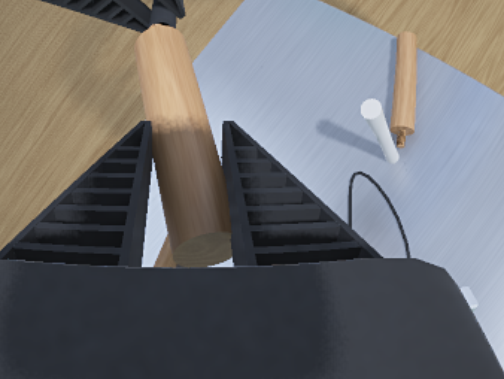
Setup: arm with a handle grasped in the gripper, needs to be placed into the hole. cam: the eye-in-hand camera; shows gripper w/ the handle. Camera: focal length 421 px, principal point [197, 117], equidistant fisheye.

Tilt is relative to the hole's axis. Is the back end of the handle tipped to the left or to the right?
right
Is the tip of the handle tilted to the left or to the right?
The tip is tilted to the left.
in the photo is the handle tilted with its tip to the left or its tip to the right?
left
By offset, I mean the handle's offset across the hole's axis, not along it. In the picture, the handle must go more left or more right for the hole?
More right
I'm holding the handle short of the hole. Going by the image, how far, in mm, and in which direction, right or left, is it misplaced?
3 mm, left
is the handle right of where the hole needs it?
no
